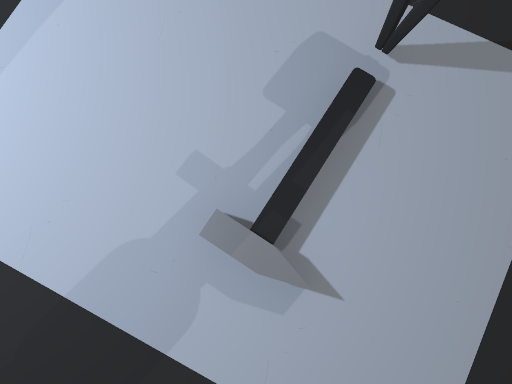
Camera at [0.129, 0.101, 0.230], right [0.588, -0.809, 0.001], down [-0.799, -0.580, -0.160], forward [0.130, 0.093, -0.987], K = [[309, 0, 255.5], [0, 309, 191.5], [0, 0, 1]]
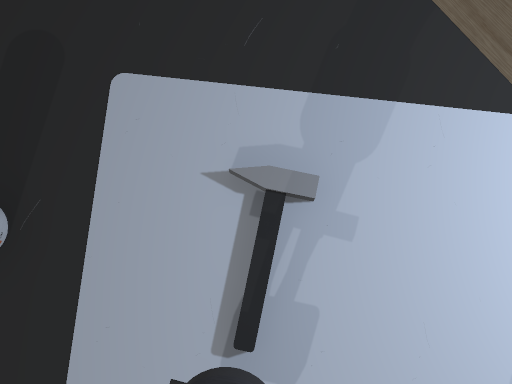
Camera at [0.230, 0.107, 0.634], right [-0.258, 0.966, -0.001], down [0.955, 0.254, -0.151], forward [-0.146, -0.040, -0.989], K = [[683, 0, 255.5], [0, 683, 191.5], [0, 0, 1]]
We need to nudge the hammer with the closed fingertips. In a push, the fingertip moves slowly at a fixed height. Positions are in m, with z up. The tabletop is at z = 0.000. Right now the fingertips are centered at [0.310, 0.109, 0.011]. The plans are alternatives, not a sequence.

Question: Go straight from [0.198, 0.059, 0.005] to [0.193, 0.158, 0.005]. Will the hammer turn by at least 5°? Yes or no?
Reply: Yes

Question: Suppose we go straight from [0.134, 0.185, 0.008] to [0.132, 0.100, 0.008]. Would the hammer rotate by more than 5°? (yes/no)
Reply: no

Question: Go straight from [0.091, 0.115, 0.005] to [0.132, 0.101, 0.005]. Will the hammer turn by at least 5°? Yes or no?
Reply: No

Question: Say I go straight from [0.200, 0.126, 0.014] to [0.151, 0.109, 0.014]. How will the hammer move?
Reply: It slides, and turns clockwise by about 10° (seen from above).

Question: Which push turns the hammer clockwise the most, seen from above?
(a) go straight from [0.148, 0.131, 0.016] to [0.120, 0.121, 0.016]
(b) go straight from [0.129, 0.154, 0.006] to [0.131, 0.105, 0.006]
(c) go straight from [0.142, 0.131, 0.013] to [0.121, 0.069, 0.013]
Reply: (c)

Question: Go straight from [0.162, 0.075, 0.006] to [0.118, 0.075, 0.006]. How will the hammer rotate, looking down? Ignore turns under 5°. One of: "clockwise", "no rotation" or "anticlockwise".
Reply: clockwise

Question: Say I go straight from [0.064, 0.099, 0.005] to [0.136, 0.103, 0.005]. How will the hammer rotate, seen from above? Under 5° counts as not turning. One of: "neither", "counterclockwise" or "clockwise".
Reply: neither

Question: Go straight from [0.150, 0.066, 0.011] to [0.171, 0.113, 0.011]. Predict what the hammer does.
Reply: It slides, and turns counterclockwise by about 30° (seen from above).

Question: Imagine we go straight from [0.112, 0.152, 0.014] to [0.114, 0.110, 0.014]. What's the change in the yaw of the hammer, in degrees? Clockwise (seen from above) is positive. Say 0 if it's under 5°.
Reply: -17
